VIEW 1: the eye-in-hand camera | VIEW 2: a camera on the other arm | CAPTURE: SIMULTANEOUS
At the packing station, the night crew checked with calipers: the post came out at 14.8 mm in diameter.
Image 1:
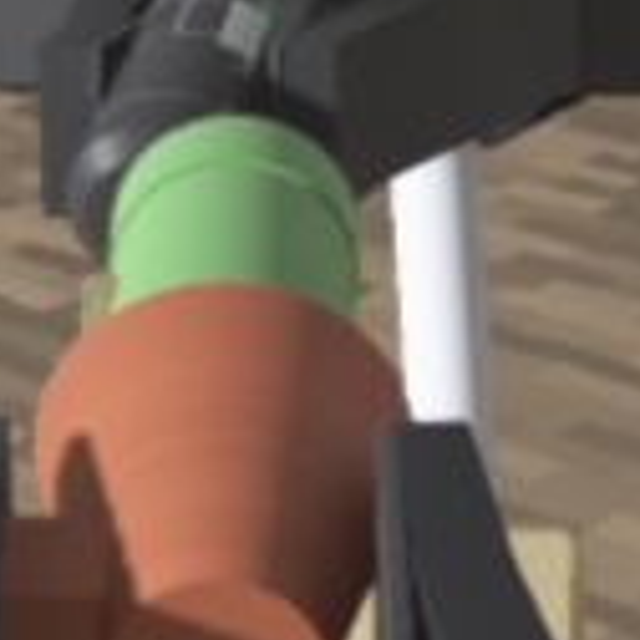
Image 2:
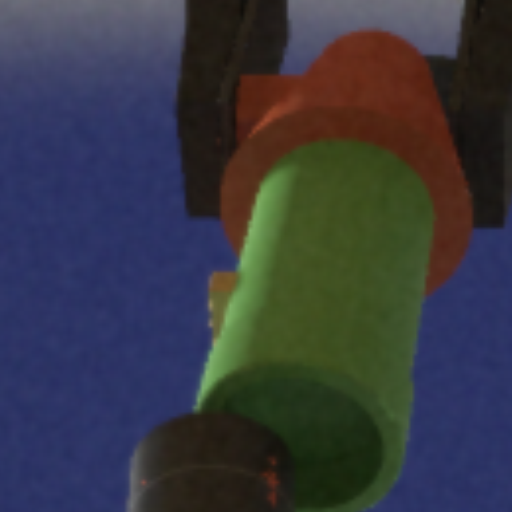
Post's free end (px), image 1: x=148, y=219
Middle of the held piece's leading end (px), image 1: x=235, y=227
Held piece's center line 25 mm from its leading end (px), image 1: x=229, y=371
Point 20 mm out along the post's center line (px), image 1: x=99, y=338
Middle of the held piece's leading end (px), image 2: x=296, y=445
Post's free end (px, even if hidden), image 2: x=213, y=456
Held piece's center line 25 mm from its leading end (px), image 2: x=330, y=283
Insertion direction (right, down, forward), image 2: [0.00, 0.69, -0.72]
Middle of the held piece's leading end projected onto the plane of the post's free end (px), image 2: x=297, y=457
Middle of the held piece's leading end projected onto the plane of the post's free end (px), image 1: x=238, y=218
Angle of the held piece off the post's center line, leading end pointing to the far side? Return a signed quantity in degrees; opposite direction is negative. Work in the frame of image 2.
-2
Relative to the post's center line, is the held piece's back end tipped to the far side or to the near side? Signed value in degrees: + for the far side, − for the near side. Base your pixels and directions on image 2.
2
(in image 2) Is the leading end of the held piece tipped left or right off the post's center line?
Left
